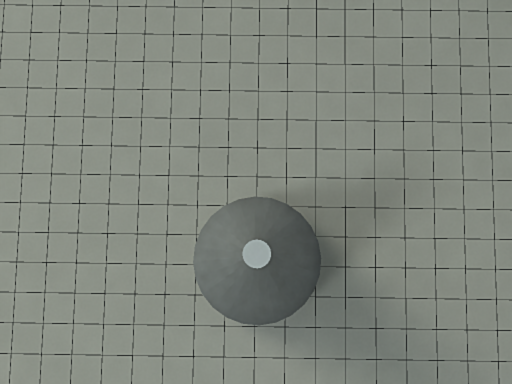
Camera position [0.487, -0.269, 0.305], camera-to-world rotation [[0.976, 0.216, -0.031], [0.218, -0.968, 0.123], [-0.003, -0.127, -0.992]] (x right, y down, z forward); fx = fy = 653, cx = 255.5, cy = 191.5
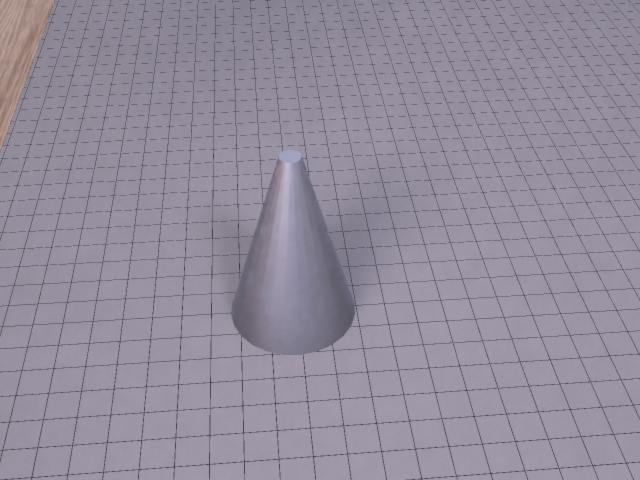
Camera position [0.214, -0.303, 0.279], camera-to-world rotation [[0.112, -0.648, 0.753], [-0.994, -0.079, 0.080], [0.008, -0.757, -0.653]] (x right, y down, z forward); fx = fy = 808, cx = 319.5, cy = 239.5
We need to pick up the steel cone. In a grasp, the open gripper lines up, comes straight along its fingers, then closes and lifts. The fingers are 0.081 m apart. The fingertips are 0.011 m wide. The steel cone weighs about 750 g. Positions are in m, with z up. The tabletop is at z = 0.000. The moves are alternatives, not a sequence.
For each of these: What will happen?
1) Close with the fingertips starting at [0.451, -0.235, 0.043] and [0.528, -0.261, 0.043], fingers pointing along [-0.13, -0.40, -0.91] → It slips out of the fingers as they lift.
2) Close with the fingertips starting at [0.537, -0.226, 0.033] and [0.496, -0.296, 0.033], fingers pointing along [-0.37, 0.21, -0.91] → The fingers miss it, and close on air.
